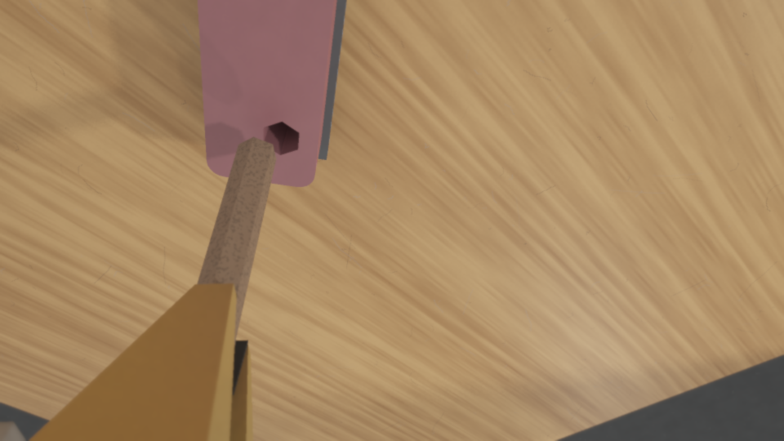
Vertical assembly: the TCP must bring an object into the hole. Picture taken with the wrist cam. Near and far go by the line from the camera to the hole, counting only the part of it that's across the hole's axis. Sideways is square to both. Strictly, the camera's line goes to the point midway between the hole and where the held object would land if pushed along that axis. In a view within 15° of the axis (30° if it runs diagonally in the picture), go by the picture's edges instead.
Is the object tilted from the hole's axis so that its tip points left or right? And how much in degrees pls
left, 2 degrees
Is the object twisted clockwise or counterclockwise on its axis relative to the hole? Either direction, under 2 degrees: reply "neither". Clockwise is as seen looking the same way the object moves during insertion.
counterclockwise
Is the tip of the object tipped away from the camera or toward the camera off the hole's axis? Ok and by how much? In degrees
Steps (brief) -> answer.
Tip at [257, 151]
30 mm back along its center line: [235, 236]
If it were straight, that would be at [234, 223]
The difference has a component of 12.6 px away from the camera
At about 3.0 px/mm, that's 12.6 / 3.0 = 4.2 mm
Its back end leans asin(4.2 / 30) = 8° that way, so its tip points toward the camera
Answer: toward, 8 degrees
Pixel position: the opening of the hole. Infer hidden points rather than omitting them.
[281, 138]
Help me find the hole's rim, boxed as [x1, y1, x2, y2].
[263, 122, 299, 154]
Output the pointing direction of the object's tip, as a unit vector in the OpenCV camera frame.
[0.02, -0.76, 0.65]
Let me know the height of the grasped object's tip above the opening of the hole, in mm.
8.5 mm
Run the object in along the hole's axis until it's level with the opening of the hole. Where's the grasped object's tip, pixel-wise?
[263, 134]
